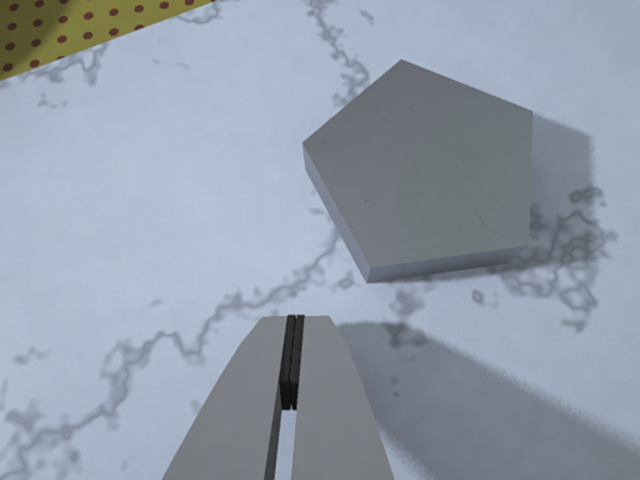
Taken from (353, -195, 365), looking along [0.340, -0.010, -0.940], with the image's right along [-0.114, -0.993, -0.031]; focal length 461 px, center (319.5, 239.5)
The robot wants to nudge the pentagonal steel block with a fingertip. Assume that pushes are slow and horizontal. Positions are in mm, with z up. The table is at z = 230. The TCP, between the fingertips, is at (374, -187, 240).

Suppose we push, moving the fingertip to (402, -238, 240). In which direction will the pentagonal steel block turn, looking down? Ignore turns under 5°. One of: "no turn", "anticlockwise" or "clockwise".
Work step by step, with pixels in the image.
The push goes from (297, 327) to (459, 211).
In the image, it goes mostly right.
The center of mass is at (421, 173).
The push's line passes below the center of mass.
Pushing right, below the center of mass, turns it counterclockwise.
Answer: anticlockwise

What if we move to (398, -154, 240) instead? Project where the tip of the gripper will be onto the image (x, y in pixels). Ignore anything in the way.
(173, 257)
